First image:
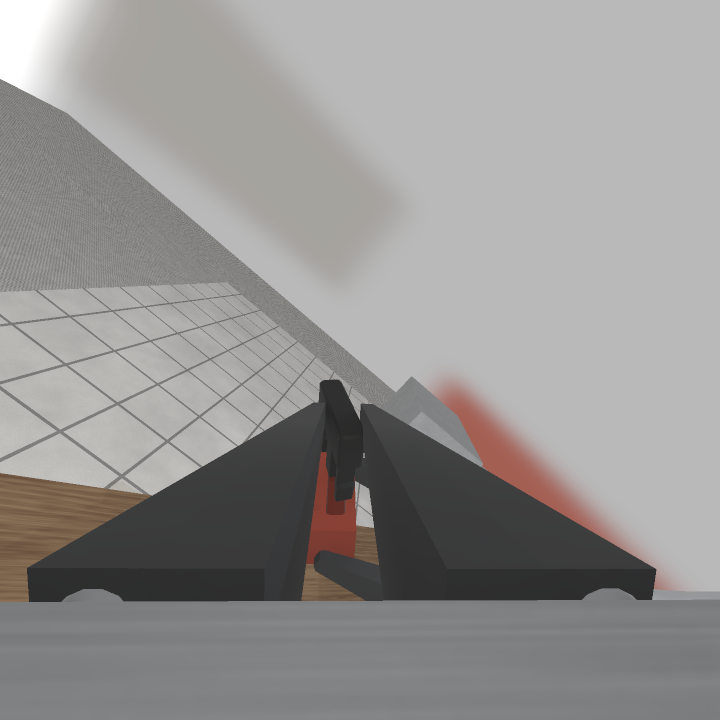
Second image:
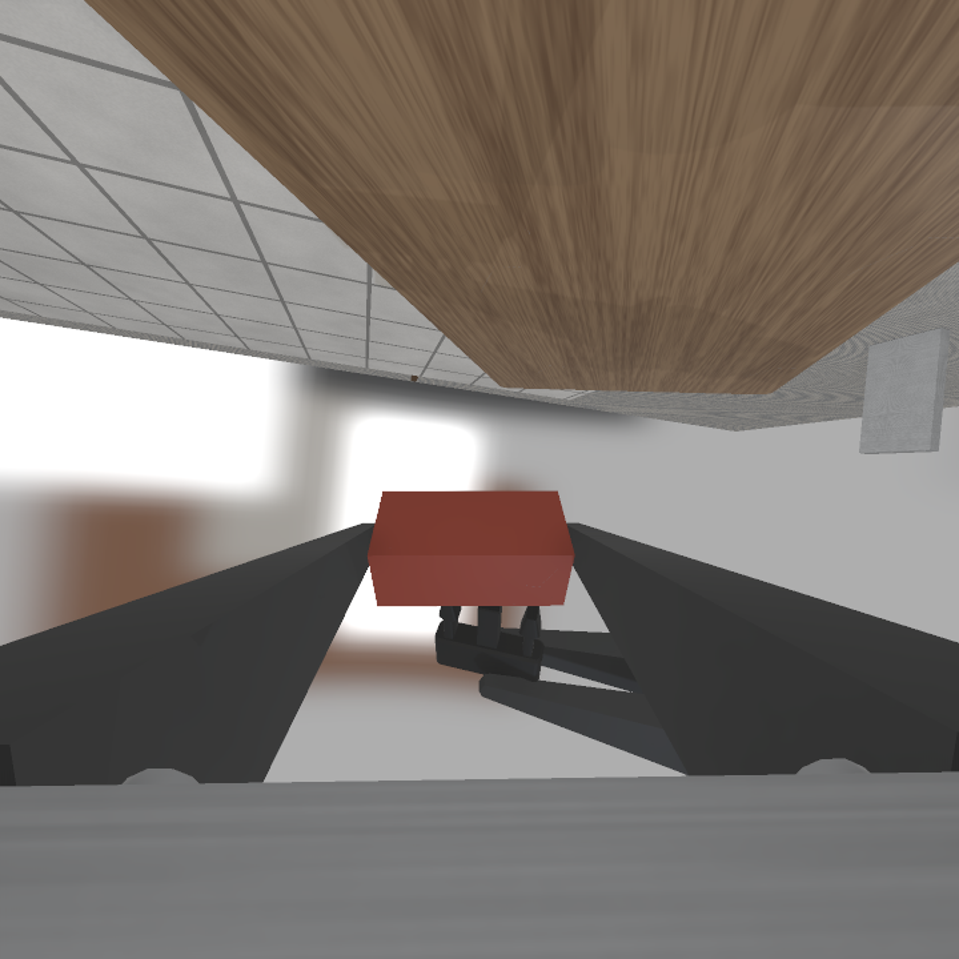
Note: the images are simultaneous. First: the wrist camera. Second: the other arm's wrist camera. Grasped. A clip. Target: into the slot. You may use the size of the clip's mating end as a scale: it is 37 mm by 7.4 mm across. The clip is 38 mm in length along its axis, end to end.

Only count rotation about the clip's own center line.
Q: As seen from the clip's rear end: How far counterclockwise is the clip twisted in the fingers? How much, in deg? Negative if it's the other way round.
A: 15
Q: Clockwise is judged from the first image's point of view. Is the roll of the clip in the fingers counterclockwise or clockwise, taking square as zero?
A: counterclockwise
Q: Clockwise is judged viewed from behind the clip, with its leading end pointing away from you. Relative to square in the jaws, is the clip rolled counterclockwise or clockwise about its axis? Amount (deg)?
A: counterclockwise, 15°
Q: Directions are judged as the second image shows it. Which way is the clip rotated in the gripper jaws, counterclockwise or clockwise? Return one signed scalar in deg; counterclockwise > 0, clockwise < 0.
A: -15
